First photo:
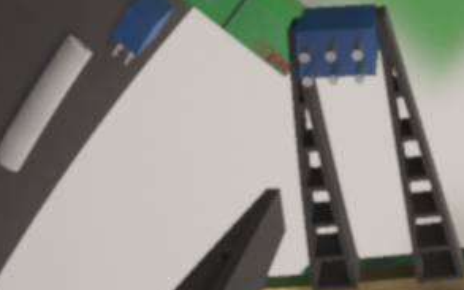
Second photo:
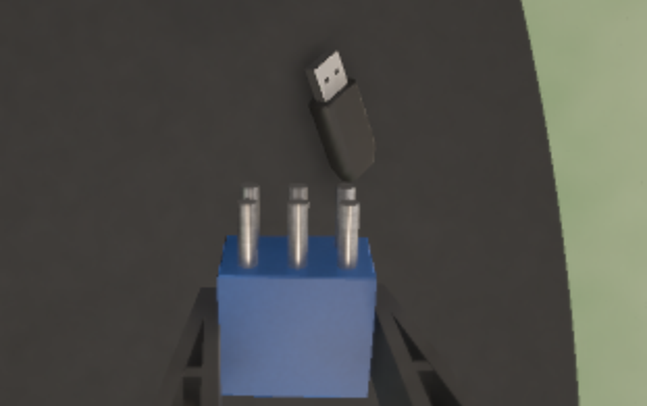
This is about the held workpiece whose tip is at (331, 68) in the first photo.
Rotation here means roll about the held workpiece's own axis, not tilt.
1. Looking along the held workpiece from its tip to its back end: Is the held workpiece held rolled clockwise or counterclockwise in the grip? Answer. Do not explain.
clockwise
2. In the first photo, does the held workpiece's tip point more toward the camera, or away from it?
toward
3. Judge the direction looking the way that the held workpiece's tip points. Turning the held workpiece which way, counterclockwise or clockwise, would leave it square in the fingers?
clockwise
